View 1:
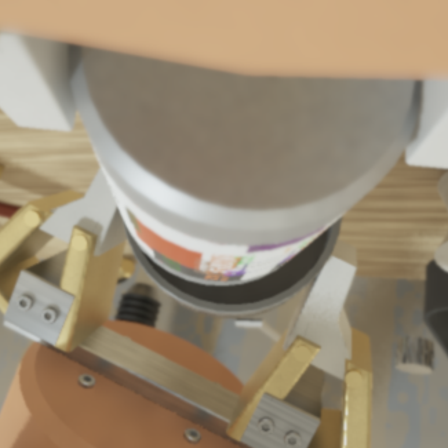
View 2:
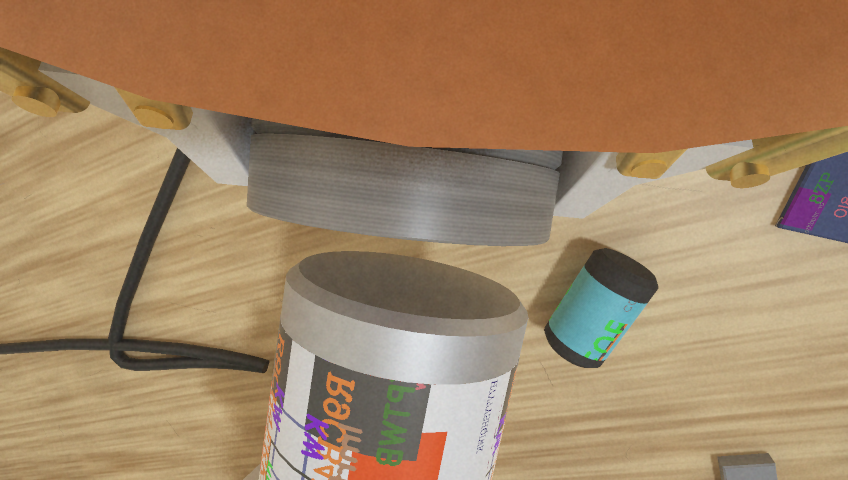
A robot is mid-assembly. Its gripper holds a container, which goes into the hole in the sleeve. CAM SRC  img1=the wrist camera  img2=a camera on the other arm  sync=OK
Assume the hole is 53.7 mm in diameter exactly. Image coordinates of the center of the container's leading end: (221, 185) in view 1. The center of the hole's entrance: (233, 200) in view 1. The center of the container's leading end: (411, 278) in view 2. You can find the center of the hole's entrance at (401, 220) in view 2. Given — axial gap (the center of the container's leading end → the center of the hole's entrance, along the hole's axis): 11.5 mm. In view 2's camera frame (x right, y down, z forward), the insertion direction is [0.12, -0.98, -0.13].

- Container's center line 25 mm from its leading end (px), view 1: (229, 151)
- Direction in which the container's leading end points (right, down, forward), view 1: [-0.13, 0.25, 0.96]
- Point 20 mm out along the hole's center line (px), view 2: (391, 315)
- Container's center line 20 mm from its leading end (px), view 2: (394, 368)
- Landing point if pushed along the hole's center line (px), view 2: (417, 222)
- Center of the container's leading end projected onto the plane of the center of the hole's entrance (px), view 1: (221, 198)
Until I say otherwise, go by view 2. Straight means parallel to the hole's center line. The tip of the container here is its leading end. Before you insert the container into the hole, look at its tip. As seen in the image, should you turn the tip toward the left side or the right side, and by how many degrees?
The left side, 4 degrees
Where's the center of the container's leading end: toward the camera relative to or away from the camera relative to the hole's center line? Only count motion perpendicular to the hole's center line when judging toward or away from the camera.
Toward
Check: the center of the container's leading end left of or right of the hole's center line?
Right
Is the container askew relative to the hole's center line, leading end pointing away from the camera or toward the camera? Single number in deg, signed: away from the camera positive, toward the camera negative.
-1
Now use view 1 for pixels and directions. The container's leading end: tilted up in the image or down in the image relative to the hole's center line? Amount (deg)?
0°
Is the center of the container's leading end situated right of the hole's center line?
No
